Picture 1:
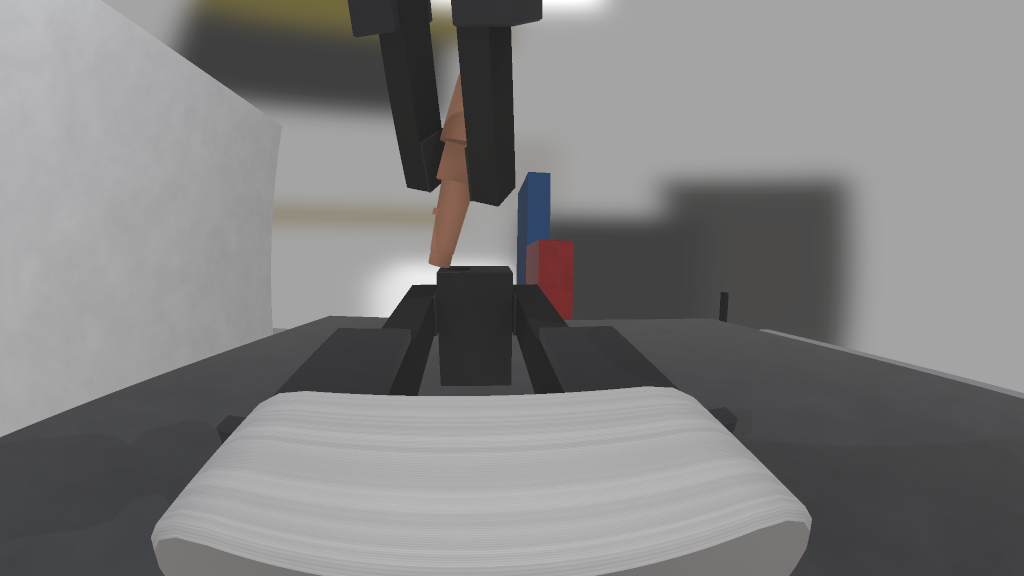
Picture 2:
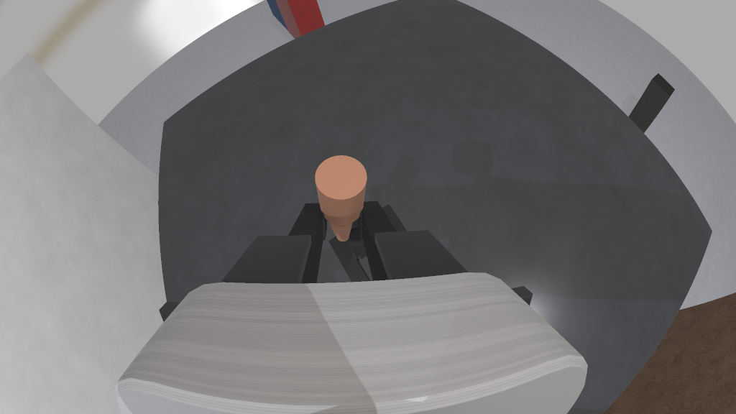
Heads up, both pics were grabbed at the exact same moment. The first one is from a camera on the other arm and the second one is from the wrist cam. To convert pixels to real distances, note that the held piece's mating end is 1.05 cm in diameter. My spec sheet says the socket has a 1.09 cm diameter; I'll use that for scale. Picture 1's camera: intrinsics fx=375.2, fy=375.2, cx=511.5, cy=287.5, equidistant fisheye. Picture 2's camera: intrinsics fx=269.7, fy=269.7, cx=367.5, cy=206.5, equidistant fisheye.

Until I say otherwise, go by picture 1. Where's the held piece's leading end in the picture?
(439, 265)

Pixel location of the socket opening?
(458, 269)

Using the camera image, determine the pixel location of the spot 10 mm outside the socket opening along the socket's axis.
(458, 247)

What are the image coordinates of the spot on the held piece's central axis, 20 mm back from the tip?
(448, 223)

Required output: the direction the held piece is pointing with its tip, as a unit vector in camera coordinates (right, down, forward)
[-0.24, 0.96, 0.16]

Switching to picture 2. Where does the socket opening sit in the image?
(355, 234)

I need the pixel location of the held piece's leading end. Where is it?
(342, 235)

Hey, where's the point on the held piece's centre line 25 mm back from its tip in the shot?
(342, 224)

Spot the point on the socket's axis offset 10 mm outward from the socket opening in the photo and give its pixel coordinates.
(353, 231)

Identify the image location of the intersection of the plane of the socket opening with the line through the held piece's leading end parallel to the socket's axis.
(343, 236)

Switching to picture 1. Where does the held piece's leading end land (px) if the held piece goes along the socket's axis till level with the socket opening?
(439, 267)

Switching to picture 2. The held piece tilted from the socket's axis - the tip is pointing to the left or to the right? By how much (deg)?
11.4° left

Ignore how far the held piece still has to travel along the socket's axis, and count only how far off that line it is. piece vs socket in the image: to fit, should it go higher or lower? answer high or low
high

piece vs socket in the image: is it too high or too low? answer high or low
low

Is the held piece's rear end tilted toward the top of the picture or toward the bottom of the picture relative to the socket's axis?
Up

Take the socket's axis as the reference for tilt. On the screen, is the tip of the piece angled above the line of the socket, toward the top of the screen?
No
